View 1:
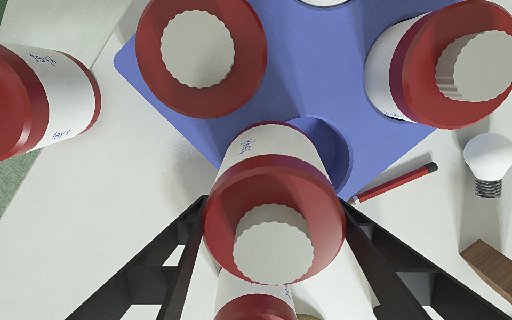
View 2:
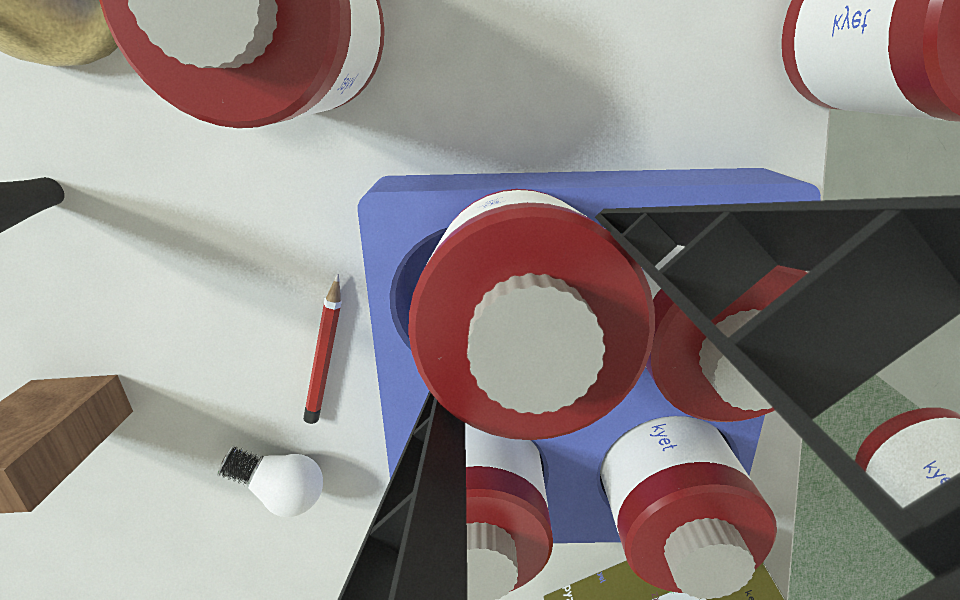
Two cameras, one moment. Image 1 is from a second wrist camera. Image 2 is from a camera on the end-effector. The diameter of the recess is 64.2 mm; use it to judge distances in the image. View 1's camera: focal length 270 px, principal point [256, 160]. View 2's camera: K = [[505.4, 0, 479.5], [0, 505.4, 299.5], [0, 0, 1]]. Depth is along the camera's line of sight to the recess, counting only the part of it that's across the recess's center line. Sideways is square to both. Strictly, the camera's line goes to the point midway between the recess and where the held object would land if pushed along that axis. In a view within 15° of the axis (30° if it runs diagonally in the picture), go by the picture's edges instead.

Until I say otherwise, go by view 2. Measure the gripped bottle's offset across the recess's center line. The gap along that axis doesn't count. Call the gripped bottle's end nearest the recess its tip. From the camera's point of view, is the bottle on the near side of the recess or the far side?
The near side.
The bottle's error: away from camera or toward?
Toward the camera.
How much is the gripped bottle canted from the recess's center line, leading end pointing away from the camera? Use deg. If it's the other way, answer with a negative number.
8
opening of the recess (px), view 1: [304, 163]
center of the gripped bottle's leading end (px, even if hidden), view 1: [271, 164]
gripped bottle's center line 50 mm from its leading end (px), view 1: [272, 205]
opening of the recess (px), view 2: [473, 305]
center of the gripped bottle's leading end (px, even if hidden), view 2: [516, 270]
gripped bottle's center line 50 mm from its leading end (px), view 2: [525, 307]
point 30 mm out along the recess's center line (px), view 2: [472, 340]
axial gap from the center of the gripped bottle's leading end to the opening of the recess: 5 mm
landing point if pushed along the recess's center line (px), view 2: [515, 265]
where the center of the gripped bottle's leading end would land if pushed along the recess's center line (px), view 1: [270, 162]
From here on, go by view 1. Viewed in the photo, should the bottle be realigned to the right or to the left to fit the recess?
Right
